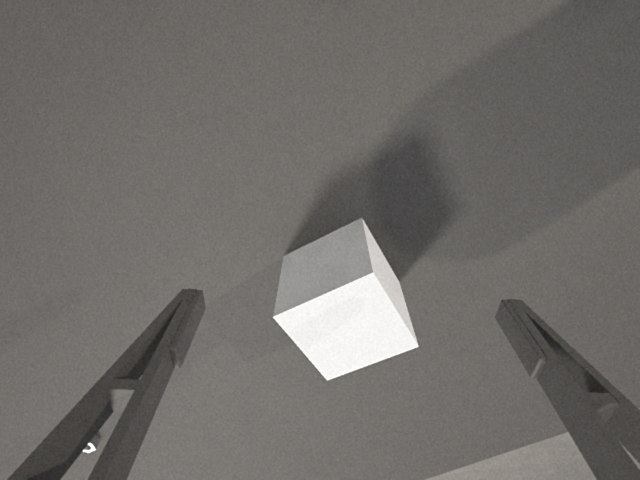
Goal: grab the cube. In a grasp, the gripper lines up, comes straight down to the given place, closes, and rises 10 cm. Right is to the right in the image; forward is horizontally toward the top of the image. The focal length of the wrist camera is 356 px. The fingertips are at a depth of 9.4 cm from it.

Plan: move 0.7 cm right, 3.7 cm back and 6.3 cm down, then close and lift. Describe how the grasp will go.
It's held firmly, and lifts cleanly.

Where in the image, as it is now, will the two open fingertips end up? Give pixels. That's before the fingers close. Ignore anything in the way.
(271, 272) and (436, 277)

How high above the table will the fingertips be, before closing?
1.4 cm

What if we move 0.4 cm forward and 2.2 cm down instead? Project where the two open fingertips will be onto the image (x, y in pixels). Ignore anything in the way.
(222, 242) and (471, 250)

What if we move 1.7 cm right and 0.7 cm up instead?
(267, 317) and (579, 327)

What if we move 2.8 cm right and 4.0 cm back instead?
(314, 396) and (554, 403)

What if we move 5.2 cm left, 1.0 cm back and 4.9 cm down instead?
(113, 236) and (308, 242)

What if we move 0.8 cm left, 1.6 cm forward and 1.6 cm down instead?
(181, 216) and (457, 226)

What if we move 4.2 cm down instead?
(237, 223) and (449, 230)

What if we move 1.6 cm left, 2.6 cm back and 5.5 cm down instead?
(213, 262) and (391, 268)

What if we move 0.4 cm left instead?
(190, 298) and (483, 307)
